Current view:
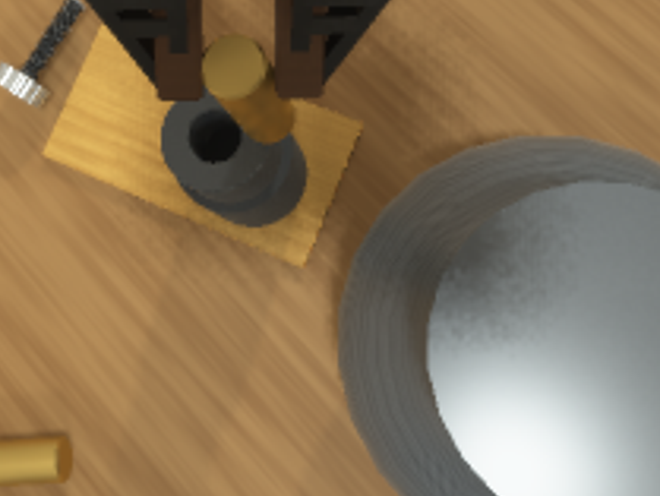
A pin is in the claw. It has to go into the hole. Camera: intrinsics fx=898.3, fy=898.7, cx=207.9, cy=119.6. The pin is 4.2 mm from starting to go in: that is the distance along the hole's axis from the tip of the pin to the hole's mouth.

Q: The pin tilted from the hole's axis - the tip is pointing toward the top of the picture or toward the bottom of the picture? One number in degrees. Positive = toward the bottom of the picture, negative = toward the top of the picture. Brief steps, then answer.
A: Tip at [268, 116]
30 mm back along its center line: [237, 73]
If it were straight, that would be at [239, 74]
The difference has a component of 1.6 px toward the top of the picture
At about 6.32 px/mm, that's 1.6 / 6.32 = 0.3 mm
Its tail end leans asin(0.3 / 30) = 1° that way, so its tip points toward the bottom of the picture
Answer: 1
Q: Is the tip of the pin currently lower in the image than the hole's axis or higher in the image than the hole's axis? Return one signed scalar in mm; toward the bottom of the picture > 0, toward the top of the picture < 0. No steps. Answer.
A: -2.3
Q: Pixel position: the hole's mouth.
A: [214, 136]
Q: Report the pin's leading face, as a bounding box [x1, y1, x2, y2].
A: [244, 93, 293, 141]
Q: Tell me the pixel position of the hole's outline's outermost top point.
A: [214, 109]
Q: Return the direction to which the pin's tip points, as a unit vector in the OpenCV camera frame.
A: [0.22, 0.22, 0.95]
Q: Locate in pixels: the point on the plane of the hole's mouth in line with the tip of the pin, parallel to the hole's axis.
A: [272, 121]
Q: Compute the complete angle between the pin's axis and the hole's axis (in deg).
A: 1 deg
